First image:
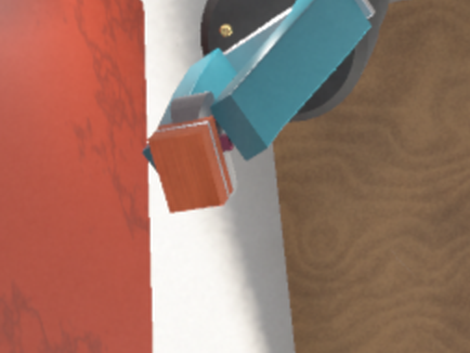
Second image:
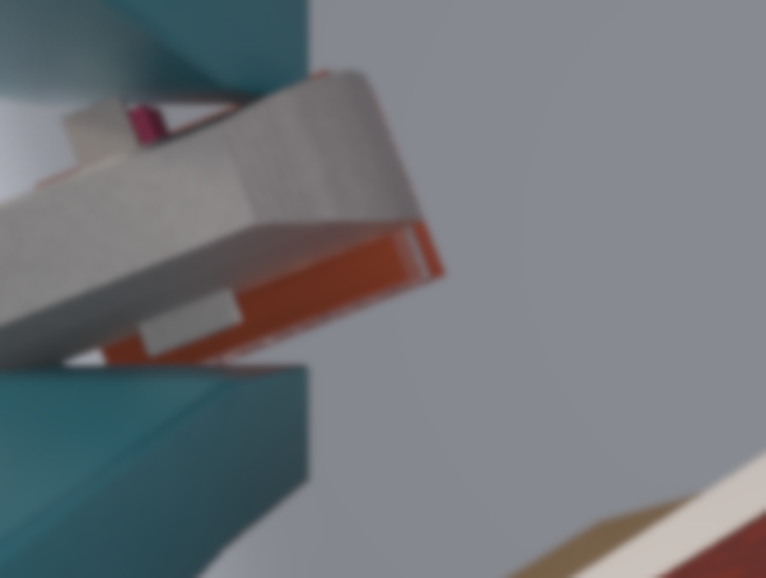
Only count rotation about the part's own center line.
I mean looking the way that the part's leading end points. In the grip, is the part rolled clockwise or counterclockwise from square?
Counterclockwise
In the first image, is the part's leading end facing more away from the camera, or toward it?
Toward
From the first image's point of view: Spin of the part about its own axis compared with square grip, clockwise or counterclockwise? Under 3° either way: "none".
Clockwise
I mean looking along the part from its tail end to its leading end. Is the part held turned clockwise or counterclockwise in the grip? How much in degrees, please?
Counterclockwise, 22°
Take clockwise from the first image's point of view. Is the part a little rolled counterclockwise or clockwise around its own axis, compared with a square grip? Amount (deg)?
Clockwise, 22°
